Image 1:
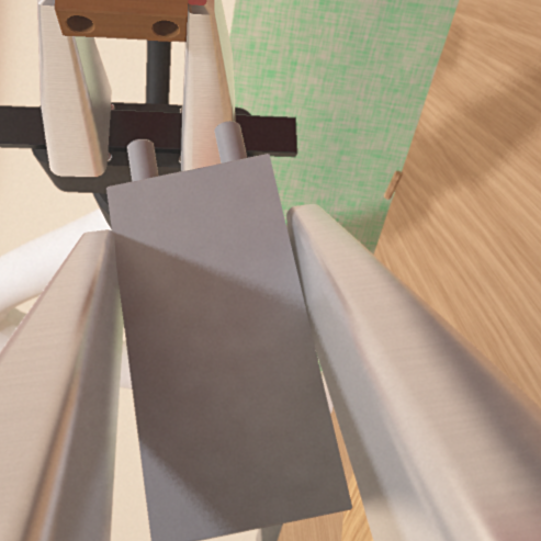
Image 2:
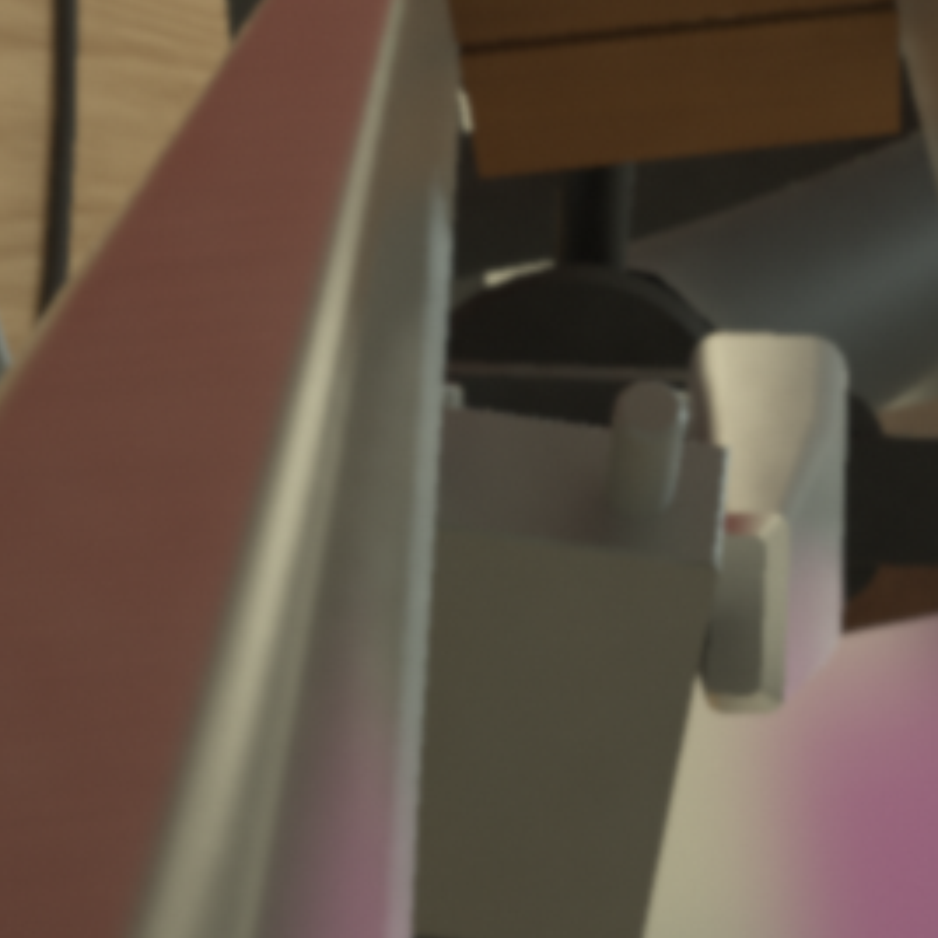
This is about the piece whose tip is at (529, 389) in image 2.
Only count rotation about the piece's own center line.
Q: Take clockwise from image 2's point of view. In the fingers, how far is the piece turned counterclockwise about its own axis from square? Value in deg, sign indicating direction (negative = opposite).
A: -4.9
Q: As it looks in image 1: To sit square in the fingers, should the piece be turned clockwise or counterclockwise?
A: clockwise
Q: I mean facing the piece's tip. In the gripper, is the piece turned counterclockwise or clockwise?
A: clockwise
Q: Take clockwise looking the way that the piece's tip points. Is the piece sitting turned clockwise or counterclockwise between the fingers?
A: counterclockwise
